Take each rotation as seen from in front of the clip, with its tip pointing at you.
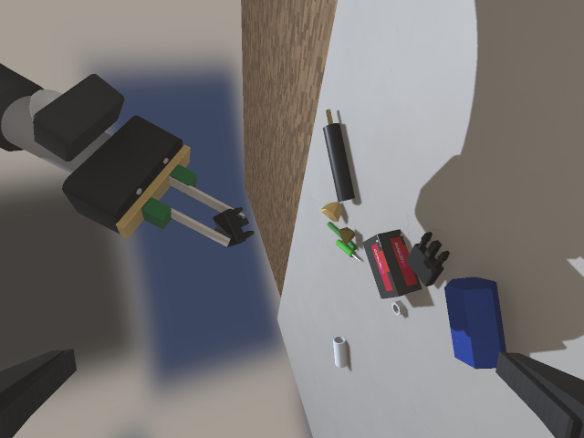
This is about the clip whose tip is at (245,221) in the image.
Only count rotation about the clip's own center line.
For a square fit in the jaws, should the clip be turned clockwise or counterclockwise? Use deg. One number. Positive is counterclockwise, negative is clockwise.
+30

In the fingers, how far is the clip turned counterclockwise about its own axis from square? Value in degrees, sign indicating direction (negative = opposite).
-30
